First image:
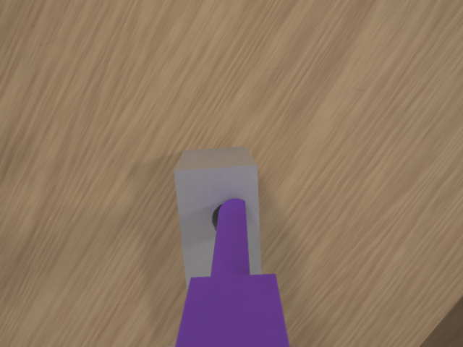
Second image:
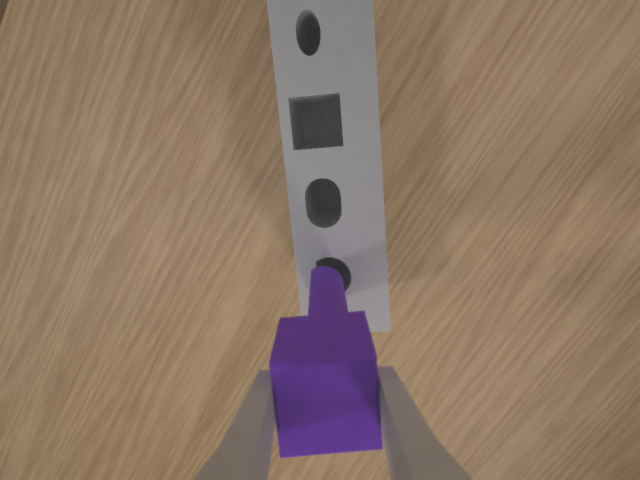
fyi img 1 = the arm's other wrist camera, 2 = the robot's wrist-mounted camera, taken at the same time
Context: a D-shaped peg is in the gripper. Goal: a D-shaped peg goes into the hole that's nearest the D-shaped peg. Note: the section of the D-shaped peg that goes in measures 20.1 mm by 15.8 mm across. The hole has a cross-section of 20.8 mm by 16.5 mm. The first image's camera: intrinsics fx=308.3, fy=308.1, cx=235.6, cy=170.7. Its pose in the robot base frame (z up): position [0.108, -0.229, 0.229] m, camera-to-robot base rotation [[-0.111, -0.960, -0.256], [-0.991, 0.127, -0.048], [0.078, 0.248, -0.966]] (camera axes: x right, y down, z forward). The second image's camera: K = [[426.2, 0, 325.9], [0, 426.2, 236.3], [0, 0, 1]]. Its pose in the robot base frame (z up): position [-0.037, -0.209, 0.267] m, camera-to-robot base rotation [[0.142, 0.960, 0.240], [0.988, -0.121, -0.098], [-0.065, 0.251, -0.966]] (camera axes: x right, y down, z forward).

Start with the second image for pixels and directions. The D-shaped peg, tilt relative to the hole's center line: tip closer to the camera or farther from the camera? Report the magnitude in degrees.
farther, 4°
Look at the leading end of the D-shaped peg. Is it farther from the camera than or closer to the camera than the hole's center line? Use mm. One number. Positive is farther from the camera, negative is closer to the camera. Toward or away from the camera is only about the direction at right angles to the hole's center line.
4.1
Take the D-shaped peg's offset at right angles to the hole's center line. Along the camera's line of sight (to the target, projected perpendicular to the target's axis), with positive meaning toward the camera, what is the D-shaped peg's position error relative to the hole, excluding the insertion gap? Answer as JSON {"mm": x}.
{"mm": -4.1}
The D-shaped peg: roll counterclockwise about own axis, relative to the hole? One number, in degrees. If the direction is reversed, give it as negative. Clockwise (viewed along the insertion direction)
0
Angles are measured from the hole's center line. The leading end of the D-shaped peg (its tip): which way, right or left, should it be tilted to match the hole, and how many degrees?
Right, 4°
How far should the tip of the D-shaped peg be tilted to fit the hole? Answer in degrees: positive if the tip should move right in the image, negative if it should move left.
+4°
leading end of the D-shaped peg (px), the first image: (236, 214)
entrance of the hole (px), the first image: (230, 219)
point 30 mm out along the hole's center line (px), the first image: (234, 244)
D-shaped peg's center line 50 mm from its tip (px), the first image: (235, 265)
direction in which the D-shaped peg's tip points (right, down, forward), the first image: [0.00, -0.30, 0.95]
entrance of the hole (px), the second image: (329, 277)
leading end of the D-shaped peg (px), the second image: (323, 284)
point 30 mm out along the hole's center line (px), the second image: (326, 300)
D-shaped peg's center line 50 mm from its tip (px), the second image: (324, 323)
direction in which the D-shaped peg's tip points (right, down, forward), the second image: [-0.01, -0.19, 0.98]
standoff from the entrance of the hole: 1.1 mm
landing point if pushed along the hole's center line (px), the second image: (323, 284)
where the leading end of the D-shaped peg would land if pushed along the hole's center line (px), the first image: (235, 213)
